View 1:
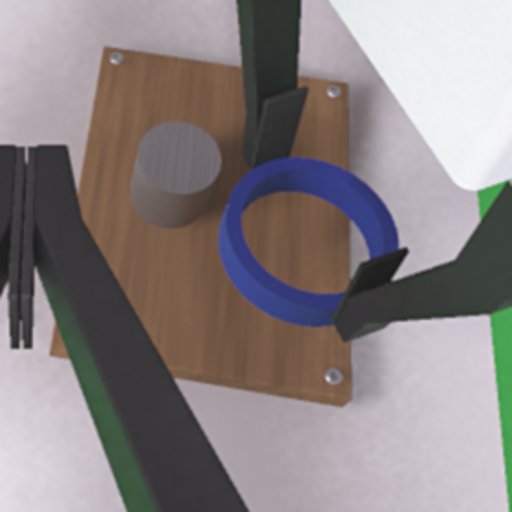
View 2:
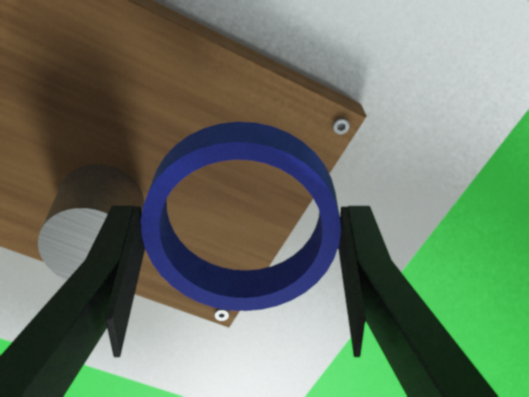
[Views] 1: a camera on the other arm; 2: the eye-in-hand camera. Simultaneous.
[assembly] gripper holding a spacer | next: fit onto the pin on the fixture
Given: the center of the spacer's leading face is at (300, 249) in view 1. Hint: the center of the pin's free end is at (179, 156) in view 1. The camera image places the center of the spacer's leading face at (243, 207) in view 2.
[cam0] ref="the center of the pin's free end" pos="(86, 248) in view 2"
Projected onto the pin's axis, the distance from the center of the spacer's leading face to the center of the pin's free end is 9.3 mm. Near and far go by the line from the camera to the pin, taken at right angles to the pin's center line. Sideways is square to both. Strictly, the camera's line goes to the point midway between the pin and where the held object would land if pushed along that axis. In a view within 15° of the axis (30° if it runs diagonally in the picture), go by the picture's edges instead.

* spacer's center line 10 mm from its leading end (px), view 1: (310, 231)
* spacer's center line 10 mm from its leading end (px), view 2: (241, 230)
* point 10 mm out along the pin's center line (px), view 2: (79, 271)
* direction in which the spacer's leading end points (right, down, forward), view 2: [0.02, -0.49, 0.87]
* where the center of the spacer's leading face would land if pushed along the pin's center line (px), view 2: (242, 188)
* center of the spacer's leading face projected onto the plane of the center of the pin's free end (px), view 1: (291, 263)
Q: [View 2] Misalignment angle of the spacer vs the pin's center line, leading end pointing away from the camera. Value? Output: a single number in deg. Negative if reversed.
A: 1
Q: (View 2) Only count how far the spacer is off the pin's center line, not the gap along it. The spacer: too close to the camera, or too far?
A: Too close
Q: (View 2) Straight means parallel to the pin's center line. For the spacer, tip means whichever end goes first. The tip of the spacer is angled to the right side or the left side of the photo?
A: It is angled to the right side.
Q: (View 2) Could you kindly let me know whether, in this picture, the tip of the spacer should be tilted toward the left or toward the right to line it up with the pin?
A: The tip should be tilted toward the left.
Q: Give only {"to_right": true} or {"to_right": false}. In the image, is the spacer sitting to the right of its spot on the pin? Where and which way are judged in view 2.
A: {"to_right": true}
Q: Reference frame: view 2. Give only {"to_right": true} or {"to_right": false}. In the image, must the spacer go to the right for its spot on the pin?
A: {"to_right": false}
